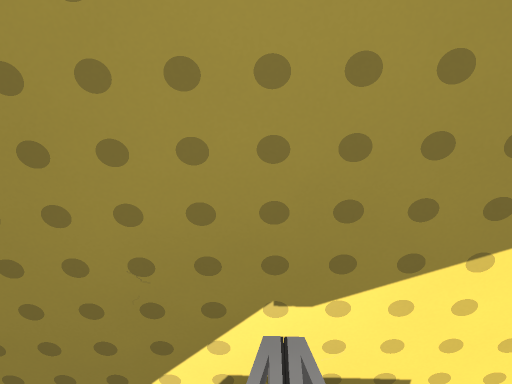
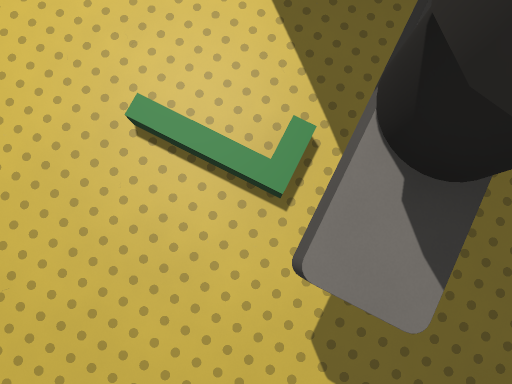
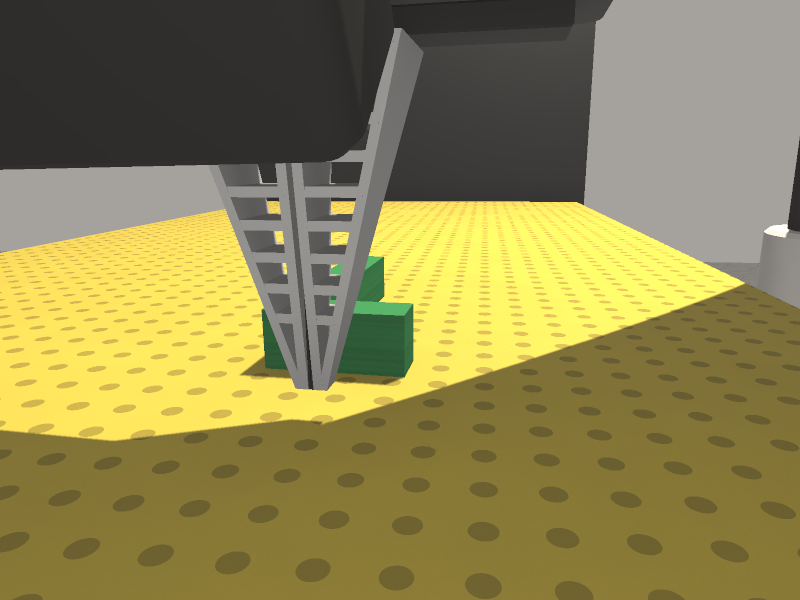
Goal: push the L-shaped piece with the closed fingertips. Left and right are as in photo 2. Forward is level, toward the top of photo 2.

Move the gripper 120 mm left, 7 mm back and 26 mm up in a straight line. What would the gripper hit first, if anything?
The L-shaped piece
